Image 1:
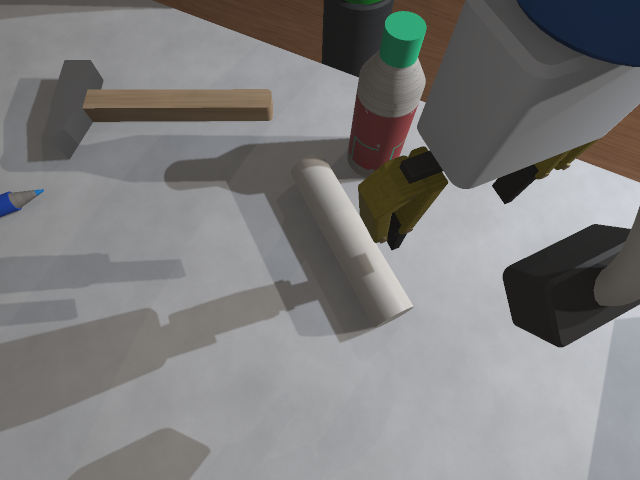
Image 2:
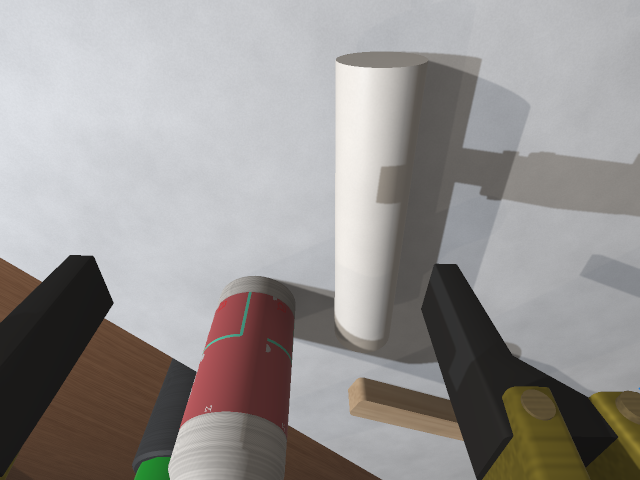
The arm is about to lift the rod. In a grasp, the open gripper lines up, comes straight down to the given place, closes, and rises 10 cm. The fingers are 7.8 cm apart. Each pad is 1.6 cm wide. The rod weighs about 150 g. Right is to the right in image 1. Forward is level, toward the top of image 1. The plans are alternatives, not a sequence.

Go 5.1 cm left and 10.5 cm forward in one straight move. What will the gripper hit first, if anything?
The bottle

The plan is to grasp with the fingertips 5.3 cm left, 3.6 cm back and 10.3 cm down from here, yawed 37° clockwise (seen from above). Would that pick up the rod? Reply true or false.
false

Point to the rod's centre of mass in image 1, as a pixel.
[347, 236]

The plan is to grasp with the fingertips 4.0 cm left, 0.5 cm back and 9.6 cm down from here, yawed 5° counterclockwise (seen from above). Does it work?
Yes

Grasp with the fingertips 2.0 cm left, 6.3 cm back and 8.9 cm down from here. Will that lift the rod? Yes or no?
No

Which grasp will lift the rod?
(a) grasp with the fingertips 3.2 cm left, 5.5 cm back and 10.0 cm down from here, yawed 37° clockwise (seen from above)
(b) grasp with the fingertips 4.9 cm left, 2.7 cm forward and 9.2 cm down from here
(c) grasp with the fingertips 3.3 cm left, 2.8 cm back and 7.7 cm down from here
(b)

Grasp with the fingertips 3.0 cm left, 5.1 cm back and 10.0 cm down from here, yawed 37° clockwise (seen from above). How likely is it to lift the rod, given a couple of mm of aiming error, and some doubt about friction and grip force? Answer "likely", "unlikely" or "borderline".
unlikely

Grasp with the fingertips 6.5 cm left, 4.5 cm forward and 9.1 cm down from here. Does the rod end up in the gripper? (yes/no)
yes

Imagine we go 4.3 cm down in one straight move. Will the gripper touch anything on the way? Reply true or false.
false

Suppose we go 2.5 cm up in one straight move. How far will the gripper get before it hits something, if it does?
All the way

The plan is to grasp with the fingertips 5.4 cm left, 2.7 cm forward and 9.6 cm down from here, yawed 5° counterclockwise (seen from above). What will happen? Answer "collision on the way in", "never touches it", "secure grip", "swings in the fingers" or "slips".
secure grip

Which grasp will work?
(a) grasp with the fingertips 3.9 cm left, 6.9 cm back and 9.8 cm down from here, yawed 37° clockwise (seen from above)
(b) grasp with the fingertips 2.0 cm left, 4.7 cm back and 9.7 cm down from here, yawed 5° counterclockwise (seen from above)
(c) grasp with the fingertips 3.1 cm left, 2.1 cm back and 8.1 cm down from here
(b)

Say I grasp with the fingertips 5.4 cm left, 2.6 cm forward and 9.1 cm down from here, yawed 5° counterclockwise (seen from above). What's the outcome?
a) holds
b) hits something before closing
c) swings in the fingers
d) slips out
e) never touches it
a
